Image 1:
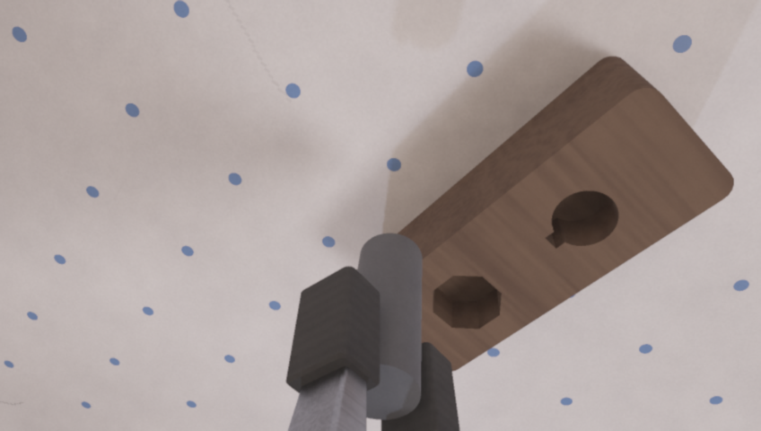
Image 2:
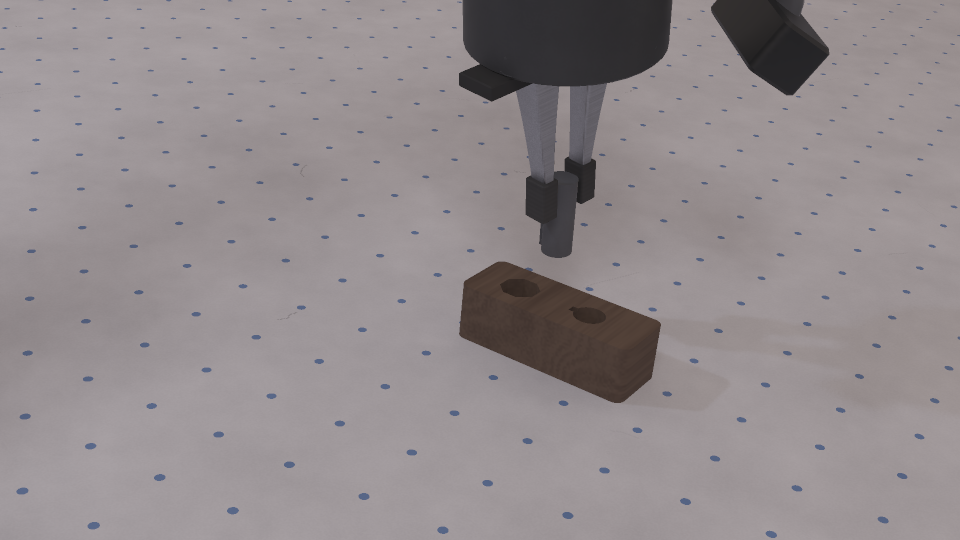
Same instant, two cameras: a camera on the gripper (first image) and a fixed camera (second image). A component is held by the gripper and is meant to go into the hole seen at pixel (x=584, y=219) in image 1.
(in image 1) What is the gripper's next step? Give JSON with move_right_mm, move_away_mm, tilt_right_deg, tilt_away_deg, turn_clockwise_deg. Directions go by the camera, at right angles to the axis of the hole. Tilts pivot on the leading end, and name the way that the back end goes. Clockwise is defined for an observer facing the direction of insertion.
{"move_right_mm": 40.8, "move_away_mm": 0.1, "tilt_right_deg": -2, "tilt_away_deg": -3, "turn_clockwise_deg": -12}
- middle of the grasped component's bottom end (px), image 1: (390, 258)
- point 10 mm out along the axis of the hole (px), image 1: (595, 244)
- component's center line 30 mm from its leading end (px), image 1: (380, 370)
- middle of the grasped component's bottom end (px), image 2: (556, 250)
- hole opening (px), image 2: (589, 315)
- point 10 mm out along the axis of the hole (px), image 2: (592, 293)
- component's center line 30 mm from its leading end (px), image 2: (561, 187)
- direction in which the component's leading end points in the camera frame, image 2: [-0.04, 0.86, 0.51]
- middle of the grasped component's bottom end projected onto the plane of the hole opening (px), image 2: (553, 269)
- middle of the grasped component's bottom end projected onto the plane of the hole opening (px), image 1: (395, 235)
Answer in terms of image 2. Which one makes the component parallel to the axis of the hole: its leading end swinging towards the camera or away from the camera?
towards
